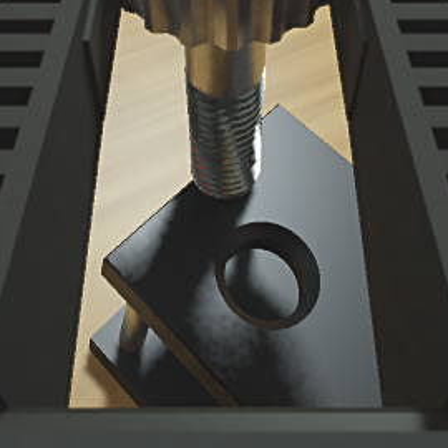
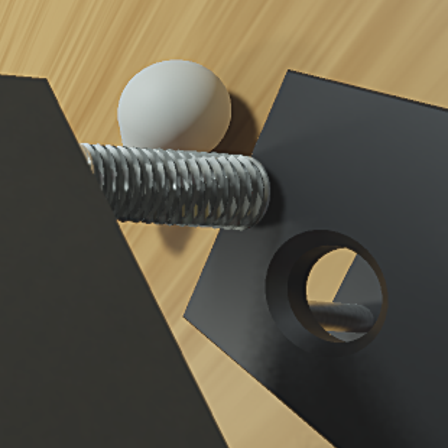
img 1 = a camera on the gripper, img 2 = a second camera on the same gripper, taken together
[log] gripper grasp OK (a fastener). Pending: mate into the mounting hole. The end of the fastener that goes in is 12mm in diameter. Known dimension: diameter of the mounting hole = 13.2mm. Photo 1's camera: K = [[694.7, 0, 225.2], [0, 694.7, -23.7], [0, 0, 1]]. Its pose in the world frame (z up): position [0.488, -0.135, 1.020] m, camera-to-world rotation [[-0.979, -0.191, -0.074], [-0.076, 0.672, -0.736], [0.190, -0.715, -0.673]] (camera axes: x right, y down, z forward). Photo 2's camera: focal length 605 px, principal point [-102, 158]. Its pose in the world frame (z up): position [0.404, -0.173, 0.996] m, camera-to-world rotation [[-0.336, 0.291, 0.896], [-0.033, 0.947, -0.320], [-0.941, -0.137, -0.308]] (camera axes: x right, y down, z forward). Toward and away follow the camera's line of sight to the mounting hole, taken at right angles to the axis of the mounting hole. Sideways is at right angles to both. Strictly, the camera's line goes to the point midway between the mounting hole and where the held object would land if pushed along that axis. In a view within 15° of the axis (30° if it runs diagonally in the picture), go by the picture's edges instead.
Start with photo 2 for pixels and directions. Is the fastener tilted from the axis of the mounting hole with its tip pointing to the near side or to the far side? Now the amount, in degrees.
10° to the near side

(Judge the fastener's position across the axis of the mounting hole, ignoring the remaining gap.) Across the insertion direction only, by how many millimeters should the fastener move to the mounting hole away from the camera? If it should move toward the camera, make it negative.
-12.7 mm

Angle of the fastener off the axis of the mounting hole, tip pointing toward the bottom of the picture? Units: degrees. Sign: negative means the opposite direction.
-4

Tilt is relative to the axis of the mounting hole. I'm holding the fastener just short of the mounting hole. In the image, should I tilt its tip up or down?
Down

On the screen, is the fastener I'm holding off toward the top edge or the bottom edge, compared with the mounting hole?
top

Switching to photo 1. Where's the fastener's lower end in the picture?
[225, 170]

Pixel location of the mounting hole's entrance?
[268, 272]

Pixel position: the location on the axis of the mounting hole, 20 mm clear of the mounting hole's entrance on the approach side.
[301, 210]

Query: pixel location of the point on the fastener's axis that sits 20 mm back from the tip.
[225, 99]

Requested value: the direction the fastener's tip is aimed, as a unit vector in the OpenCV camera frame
[0.00, 0.73, 0.68]

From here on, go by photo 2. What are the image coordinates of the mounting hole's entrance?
[320, 291]

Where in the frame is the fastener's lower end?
[244, 192]

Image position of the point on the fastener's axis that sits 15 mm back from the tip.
[156, 186]

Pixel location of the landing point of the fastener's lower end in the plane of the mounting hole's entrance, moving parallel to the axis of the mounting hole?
[250, 193]

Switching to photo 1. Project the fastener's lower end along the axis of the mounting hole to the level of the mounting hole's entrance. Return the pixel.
[223, 173]
